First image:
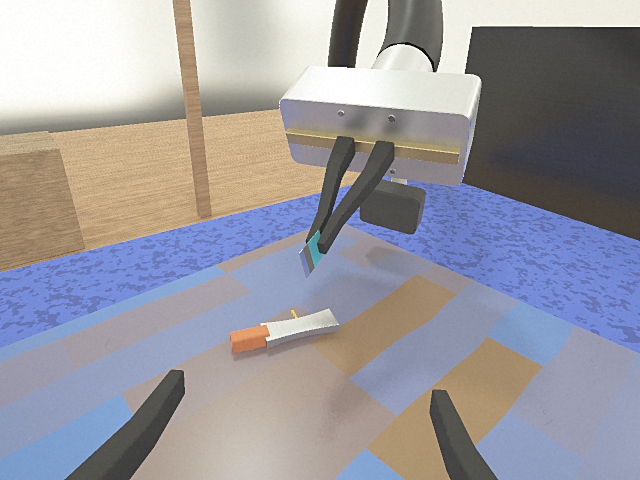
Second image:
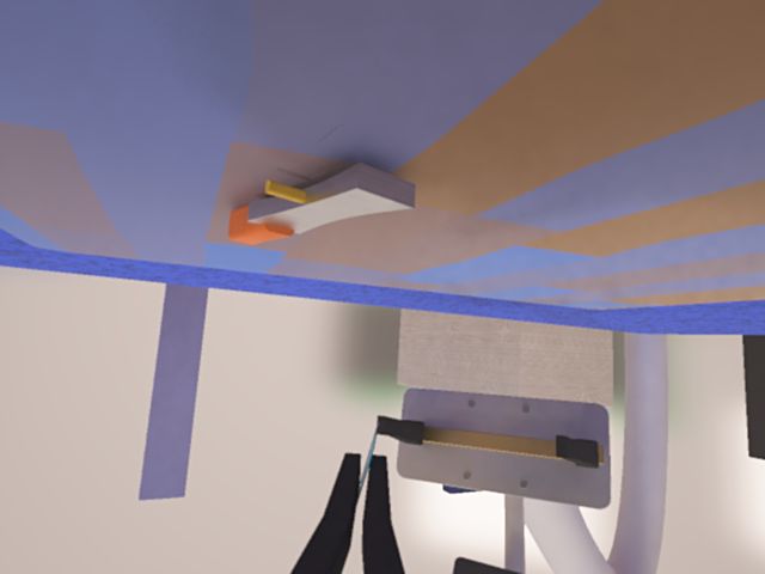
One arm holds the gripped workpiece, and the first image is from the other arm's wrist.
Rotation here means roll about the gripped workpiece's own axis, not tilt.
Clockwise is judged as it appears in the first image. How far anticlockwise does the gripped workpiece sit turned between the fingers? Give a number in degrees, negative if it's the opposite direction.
14

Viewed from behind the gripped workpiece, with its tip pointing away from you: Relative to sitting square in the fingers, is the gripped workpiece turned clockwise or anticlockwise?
Clockwise

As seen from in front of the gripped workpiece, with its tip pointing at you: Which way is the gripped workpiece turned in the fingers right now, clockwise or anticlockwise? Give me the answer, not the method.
Anticlockwise

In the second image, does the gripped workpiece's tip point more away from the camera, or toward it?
Away
